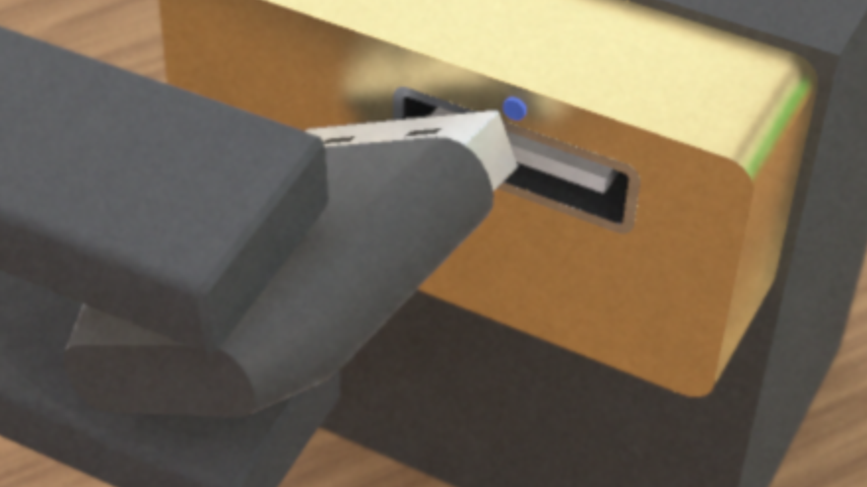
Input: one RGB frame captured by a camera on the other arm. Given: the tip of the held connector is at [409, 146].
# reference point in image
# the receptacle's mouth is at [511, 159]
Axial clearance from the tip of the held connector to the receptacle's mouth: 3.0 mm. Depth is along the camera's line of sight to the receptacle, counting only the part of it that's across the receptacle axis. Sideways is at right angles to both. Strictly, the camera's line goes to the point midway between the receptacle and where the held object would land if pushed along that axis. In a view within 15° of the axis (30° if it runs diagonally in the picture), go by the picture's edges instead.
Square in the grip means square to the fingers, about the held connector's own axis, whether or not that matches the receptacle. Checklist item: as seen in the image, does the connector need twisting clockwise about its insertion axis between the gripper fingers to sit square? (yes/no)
Yes
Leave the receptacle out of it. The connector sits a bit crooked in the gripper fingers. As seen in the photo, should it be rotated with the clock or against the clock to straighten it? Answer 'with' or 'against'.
with
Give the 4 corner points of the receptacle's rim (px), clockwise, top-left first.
[403, 94], [630, 174], [623, 225], [402, 145]
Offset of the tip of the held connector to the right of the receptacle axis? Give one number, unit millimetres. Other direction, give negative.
-7.6
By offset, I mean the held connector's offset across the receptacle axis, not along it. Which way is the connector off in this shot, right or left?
It's off to the left.
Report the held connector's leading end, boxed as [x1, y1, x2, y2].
[307, 109, 519, 180]
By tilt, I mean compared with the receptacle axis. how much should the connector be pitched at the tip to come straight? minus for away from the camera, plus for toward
+4°
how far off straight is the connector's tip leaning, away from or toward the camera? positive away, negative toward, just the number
+4°
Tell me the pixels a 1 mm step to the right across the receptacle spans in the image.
11.6
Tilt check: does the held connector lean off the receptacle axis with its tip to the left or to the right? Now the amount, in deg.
5° right
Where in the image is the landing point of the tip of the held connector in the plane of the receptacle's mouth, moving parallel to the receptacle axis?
[425, 127]
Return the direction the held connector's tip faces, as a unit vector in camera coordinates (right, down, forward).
[0.53, -0.51, 0.67]
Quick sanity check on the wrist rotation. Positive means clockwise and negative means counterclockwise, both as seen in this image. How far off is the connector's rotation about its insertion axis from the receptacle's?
-27°
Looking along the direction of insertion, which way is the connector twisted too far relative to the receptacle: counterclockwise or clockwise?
counterclockwise
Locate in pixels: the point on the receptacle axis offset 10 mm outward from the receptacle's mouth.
[458, 228]
